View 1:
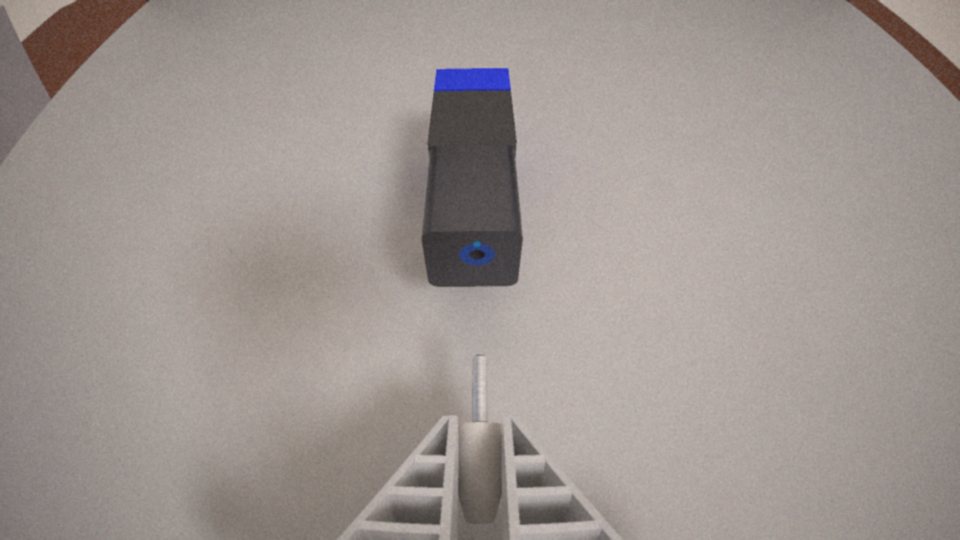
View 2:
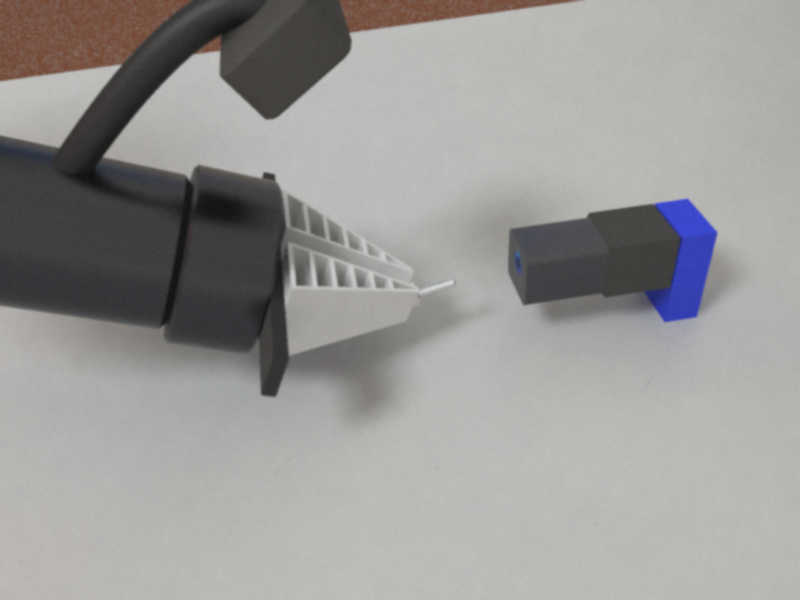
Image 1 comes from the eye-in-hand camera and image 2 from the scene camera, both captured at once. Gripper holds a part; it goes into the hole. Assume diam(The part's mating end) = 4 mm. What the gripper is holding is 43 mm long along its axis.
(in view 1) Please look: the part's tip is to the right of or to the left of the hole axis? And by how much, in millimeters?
right, 0.5 mm
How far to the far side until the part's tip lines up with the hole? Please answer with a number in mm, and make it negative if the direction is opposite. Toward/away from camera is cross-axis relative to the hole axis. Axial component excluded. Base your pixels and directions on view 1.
-4.9
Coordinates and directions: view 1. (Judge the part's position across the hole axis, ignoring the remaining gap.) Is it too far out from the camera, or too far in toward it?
Too far out from the camera, 4.9 mm.
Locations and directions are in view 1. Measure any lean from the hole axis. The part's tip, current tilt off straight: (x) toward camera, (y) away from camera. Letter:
x
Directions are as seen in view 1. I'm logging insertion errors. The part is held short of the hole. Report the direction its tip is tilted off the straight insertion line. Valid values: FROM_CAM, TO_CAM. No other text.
TO_CAM
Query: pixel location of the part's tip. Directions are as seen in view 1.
(479,355)
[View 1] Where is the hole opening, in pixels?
(477,254)
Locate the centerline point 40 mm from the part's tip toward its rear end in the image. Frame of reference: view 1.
(479,510)
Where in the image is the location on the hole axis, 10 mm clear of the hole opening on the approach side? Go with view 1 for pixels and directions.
(477,283)
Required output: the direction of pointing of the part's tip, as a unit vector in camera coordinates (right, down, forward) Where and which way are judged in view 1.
[0.00, -0.91, 0.41]
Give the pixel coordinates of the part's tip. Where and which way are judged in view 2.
(455,281)
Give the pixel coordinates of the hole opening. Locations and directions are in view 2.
(518,263)
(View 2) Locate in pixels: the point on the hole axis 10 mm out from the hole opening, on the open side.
(496,266)
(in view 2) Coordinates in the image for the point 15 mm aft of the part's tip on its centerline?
(423,291)
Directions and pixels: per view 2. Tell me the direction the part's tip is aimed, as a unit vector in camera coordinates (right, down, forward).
[0.95, -0.29, -0.04]
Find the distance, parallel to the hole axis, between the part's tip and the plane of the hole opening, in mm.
29.3 mm
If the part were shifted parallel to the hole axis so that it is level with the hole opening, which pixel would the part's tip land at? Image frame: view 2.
(518,272)
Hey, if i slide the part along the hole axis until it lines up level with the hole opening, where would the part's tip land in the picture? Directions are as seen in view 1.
(478,264)
